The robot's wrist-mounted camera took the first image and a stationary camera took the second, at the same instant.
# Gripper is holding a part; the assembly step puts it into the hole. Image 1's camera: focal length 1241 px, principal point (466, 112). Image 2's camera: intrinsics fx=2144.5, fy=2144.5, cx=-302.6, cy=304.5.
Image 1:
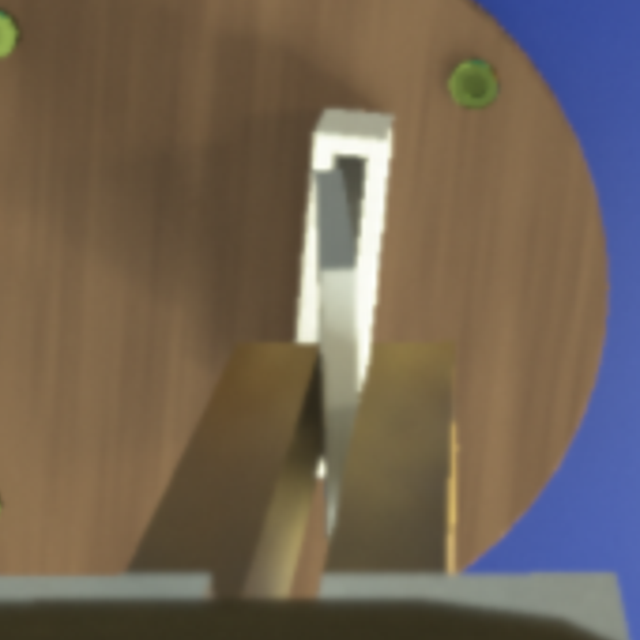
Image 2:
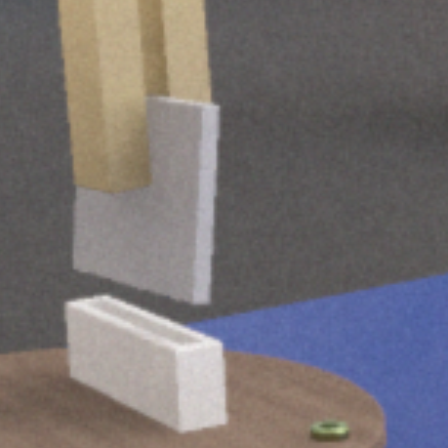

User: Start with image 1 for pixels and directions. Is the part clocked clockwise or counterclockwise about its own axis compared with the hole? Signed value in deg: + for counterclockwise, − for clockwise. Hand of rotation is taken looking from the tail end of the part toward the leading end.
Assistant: 7
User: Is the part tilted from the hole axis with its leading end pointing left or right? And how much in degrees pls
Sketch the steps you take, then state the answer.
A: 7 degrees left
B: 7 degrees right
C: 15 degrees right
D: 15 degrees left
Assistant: Leading end at (332, 329)
30 mm back along its center line: (342, 444)
If it were straight, that would be at (307, 442)
The difference has a component of 34.3 px right
At about 10.21 px/mm, that's 34.3 / 10.21 = 3.4 mm
Its tail end leans asin(3.4 / 30) = 7° that way, so its leading end points left
Final answer: A
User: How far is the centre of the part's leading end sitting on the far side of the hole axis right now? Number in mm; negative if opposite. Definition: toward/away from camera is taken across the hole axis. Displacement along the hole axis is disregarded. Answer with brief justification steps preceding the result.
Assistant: Image 1: leading end at (332, 329), hole at (335, 311)
Image 2: leading end at (137, 285), hole at (139, 321)
Let g be the gap along the axis, d the offset away from image 1's camera, and s the offset to the right in image 1
s ≈ 0.2 mm
In image 1 it looks 2.1 mm out along the axis: 0.36 g + 0.93 d = 2.1
In image 2 it looks 6.7 mm out along the axis: 0.97 g - 0.23 d + 0.08 s = 6.7
Solving: g = 6.8 mm, d = -0.4 mm
Final answer: -0.4
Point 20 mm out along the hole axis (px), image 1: (320, 376)
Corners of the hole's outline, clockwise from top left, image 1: (331, 152), (368, 156), (338, 462), (303, 459)
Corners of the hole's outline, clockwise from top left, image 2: (80, 302), (102, 299), (204, 341), (181, 345)
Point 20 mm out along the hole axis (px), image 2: (133, 217)
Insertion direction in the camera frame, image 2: [0.10, 0.97, 0.22]
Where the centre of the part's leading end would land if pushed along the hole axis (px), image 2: (140, 320)
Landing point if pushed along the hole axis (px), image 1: (337, 309)
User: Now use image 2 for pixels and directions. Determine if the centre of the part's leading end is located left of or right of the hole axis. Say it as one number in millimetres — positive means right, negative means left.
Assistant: 0.0
